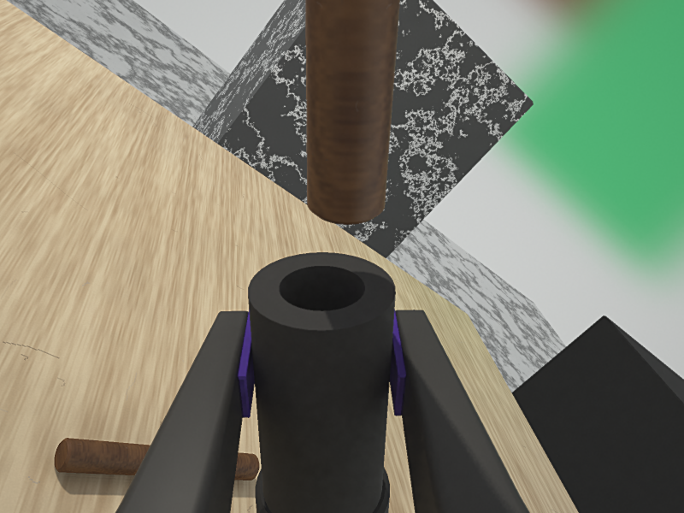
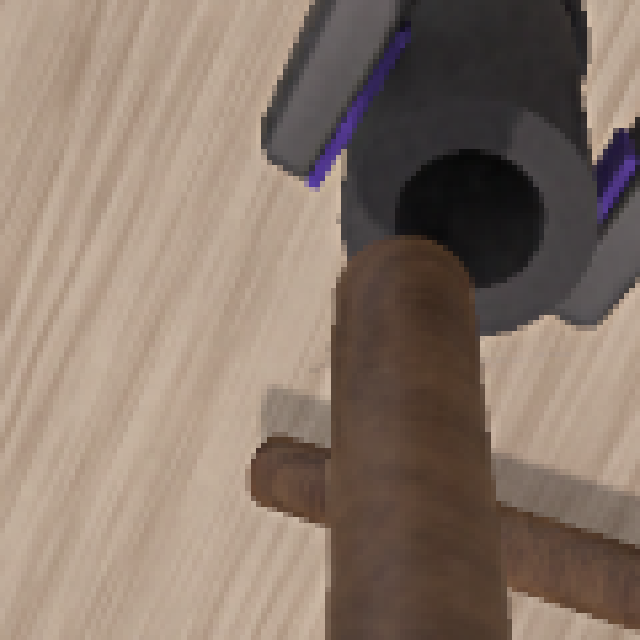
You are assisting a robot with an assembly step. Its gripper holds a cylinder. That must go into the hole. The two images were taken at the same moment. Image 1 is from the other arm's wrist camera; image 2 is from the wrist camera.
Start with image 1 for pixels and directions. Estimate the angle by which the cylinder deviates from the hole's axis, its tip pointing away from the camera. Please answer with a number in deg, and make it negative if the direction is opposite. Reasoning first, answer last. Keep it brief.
If it were straight, the cylinder would be seen about 66° from end-on
It's seen about 63° from end-on
Its back end leans 66 - 63 = 3° toward the camera, so its tip points away from the camera
Answer: 3
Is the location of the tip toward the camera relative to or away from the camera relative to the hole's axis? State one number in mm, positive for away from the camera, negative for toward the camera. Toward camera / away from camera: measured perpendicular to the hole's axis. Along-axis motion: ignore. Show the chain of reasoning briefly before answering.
Image 1: tip at (345, 208), hole at (322, 286)
Image 2: tip at (403, 298), hole at (470, 220)
Let g be the gap along the axis, d the offset away from image 1's camera, and s the offset to the right in image 1
s ≈ 3.5 mm
In image 1 it looks 11.8 mm out along the axis: 0.85 g + 0.52 d - 0.01 s = 11.8
In image 2 it looks -5.8 mm across the axis (right is positive): -0.56 d - 0.83 s = -5.8
Solving: g = 10.8 mm, d = 5.2 mm
Answer: 5.2
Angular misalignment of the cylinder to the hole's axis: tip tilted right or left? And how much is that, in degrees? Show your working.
Tip at (345, 208)
20 mm back along its center line: (350, 74)
If it were straight, that would be at (348, 72)
The difference has a component of 1.7 px right
At about 7.48 px/mm, that's 1.7 / 7.48 = 0.2 mm
Its back end leans asin(0.2 / 20) = 1° that way, so its tip points left
Answer: left, 1°
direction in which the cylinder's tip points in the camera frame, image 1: [-0.03, 0.85, 0.53]
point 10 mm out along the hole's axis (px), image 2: (471, 267)
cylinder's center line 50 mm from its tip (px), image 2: (416, 572)
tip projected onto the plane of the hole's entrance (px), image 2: (404, 246)
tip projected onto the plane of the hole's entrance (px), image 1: (344, 270)
